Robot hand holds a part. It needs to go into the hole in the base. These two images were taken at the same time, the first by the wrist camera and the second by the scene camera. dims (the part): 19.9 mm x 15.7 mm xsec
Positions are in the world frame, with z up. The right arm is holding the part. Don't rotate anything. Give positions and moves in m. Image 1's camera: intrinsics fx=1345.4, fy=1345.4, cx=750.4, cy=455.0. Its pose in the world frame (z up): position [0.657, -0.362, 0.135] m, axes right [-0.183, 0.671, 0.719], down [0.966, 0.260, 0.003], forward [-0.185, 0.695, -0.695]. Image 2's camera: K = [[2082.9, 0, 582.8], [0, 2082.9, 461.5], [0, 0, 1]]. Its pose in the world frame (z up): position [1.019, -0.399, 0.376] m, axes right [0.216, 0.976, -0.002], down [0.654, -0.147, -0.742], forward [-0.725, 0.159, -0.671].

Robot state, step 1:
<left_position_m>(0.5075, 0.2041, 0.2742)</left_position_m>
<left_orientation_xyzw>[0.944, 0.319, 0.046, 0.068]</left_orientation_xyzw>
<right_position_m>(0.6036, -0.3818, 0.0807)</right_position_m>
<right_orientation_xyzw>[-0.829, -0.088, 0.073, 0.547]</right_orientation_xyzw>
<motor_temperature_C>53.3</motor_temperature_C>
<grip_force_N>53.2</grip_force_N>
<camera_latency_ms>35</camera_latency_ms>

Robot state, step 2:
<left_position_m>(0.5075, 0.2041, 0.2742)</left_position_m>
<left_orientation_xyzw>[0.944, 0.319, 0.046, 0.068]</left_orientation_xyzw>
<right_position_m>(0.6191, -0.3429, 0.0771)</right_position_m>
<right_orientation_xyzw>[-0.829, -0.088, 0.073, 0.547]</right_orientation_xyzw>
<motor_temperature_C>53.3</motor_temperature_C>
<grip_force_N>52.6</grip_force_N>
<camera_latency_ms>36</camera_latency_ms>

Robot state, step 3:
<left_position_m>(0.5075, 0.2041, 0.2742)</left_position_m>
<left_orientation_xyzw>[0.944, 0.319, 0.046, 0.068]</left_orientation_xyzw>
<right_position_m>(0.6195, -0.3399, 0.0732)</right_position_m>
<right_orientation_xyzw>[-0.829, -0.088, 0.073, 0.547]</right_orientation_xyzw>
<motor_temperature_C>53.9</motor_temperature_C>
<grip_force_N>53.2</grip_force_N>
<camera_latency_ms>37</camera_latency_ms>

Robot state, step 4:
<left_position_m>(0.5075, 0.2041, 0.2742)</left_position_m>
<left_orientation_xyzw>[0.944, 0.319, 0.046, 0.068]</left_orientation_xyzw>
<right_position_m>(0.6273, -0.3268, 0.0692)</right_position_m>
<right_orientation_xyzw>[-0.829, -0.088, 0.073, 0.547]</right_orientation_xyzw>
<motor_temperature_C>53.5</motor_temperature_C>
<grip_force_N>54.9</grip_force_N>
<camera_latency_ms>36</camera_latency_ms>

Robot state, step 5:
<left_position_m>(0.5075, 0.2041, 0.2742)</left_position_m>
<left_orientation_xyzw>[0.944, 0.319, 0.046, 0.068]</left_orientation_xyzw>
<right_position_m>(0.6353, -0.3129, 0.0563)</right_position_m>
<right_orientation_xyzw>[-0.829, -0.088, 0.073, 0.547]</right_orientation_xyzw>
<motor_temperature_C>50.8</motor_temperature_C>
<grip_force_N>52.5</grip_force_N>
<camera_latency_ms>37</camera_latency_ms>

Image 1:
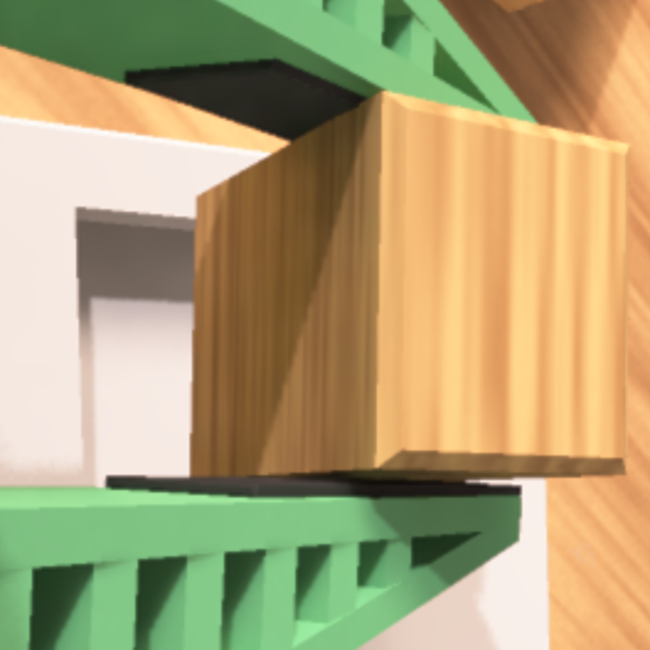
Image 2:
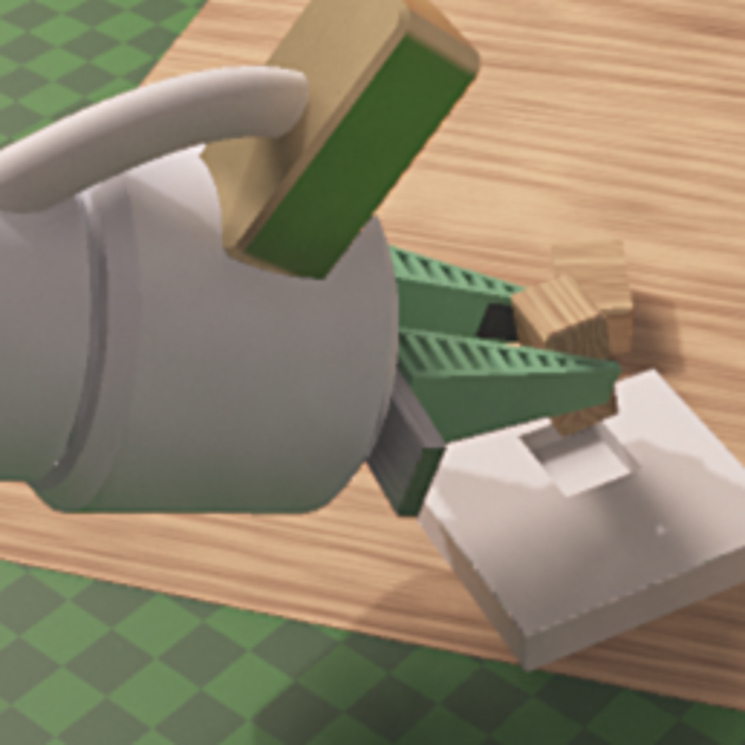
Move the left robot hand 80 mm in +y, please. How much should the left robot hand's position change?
(0.0000, 0.0800, 0.0000)

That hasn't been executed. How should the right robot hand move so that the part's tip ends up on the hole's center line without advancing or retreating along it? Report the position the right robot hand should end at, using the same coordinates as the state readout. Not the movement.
(0.6369, -0.3120, 0.0563)

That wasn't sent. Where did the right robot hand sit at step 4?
(0.6273, -0.3268, 0.0692)

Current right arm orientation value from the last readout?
[-0.829, -0.088, 0.073, 0.547]
